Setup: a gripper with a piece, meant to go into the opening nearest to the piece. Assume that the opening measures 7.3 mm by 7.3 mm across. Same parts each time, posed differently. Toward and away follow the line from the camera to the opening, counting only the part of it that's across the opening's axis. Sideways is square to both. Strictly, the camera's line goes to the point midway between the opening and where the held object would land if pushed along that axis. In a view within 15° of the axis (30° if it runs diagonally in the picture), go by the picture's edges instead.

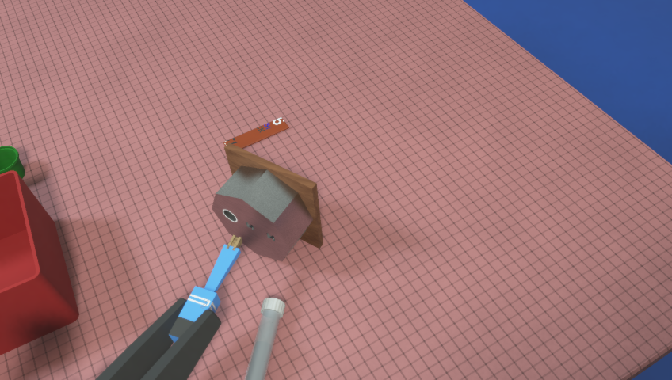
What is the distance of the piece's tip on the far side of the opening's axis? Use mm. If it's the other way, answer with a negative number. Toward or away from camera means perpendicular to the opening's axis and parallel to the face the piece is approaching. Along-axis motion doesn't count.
-1.9

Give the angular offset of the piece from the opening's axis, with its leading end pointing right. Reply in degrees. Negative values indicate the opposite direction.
-11

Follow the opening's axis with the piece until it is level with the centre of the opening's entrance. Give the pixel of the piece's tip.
[249, 224]

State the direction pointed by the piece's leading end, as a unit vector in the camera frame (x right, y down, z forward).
[0.34, -0.76, 0.55]

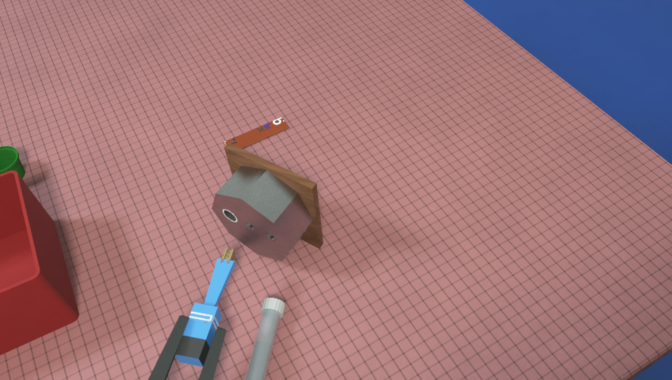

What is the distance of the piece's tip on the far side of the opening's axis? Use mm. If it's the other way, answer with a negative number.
1.3

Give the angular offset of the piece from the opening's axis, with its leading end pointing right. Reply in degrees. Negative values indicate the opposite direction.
-17

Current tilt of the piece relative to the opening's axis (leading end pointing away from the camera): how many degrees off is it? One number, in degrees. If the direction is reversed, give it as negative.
10

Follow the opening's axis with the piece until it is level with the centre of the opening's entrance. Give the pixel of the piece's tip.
[250, 227]

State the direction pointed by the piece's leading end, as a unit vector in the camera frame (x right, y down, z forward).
[0.21, -0.77, 0.60]
